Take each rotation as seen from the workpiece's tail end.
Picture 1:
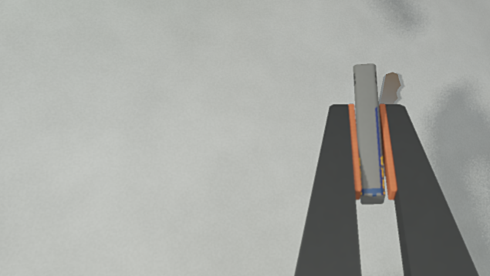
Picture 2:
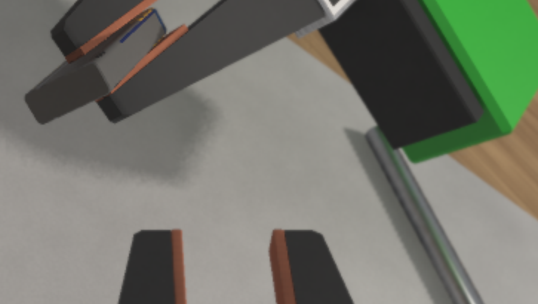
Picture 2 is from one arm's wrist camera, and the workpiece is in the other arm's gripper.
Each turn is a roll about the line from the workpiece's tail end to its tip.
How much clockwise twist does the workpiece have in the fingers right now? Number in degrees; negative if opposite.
-6.5
